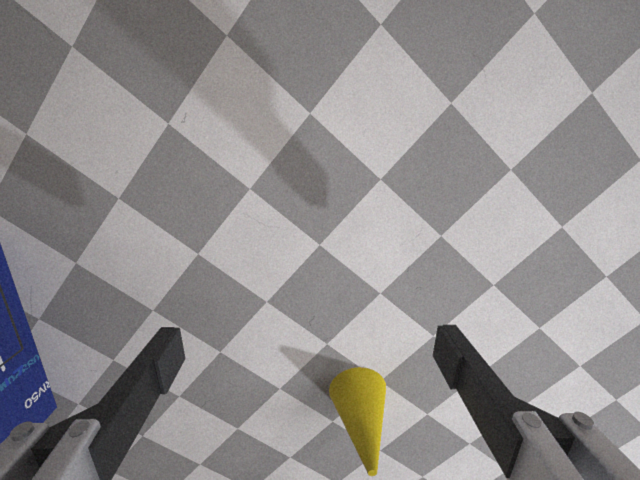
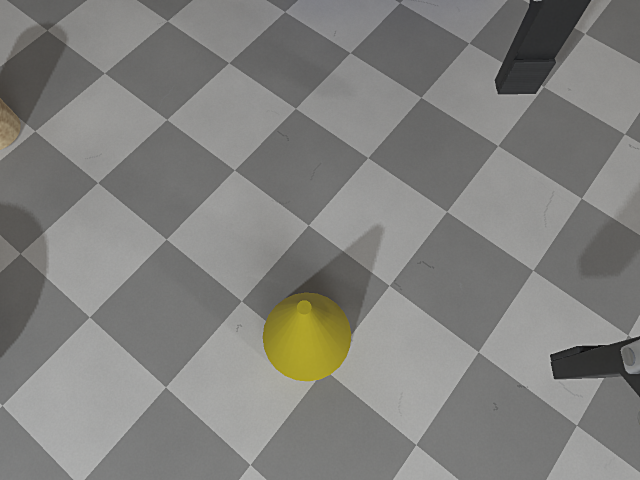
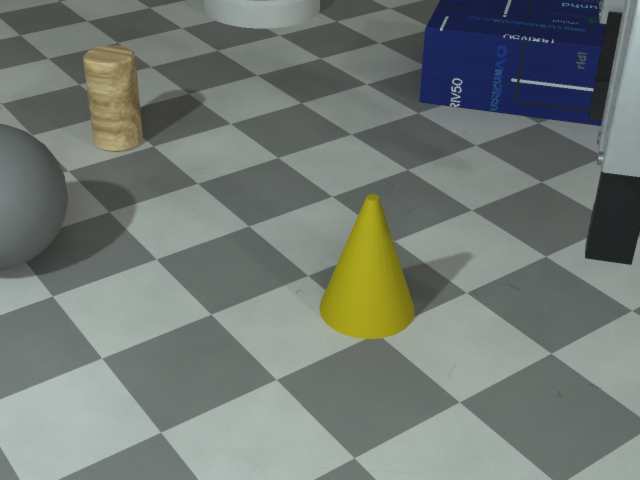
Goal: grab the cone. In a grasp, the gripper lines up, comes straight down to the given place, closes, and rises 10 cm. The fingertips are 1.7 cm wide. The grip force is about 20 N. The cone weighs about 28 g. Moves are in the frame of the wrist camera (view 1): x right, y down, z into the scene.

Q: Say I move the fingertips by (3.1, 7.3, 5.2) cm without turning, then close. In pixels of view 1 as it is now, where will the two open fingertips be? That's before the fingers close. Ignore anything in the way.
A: (273, 435) and (453, 432)

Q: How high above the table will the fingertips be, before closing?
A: 4.0 cm

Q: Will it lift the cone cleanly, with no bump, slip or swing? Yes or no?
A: Yes

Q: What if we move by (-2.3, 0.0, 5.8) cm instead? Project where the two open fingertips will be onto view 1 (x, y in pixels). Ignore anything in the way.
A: (188, 311) and (364, 310)

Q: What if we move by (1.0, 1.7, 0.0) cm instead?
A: (207, 382) and (458, 378)

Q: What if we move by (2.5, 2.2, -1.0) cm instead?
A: (236, 405) and (505, 400)
